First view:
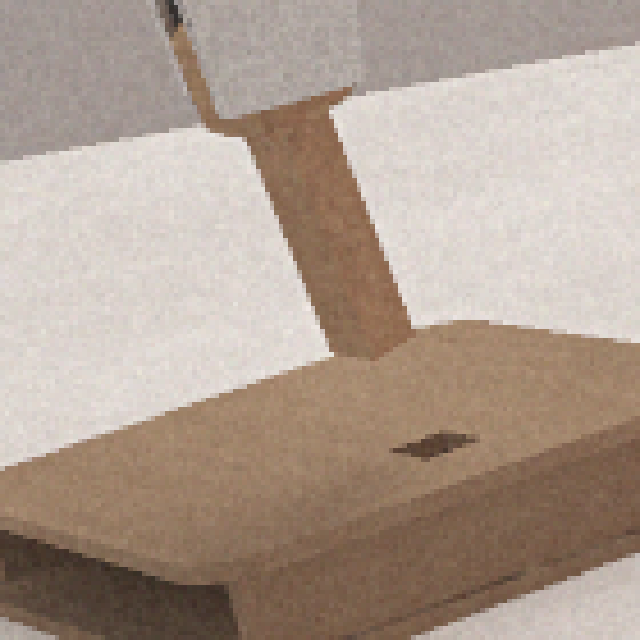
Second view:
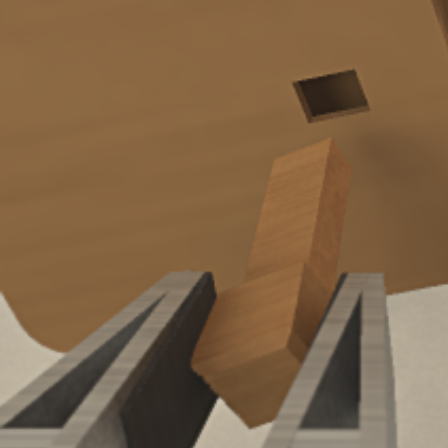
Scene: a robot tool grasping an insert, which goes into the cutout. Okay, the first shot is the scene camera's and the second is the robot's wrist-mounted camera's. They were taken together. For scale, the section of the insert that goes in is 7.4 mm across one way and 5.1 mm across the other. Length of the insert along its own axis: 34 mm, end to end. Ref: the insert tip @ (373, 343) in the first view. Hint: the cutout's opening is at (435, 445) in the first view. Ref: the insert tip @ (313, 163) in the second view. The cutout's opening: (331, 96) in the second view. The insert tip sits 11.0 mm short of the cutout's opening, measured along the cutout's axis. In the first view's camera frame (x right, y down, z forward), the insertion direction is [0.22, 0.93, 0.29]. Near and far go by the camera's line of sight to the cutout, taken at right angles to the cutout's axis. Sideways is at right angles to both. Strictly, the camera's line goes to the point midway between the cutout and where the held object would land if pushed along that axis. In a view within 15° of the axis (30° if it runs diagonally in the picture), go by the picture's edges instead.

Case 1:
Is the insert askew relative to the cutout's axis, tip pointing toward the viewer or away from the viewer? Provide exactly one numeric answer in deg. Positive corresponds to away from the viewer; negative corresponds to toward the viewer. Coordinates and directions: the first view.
9.2
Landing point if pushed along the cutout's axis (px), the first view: (402, 455)
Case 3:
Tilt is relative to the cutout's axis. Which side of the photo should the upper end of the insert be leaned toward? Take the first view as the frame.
The right.
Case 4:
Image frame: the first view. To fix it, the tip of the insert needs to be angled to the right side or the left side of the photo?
It needs to be angled to the left side.
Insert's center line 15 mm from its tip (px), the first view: (316, 199)
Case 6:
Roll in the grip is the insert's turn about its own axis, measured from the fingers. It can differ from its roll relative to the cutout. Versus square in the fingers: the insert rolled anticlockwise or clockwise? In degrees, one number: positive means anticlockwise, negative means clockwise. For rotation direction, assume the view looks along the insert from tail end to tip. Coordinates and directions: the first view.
20.5
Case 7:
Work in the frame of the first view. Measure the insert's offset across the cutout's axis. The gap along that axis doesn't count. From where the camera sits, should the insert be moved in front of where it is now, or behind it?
behind
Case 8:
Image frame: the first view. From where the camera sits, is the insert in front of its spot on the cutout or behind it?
in front
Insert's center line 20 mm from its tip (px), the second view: (289, 282)
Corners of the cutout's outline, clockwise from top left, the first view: (388, 451), (444, 431), (484, 438), (426, 459)
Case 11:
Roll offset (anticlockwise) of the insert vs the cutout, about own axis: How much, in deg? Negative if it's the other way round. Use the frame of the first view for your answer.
7.4
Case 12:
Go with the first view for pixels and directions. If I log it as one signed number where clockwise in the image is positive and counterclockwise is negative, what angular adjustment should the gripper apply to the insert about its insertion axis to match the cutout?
7.4°
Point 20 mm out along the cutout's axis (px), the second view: (283, 179)
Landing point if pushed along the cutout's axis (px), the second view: (337, 119)
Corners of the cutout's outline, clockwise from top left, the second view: (291, 82), (354, 69), (370, 110), (308, 123)
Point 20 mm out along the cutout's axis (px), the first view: (382, 240)
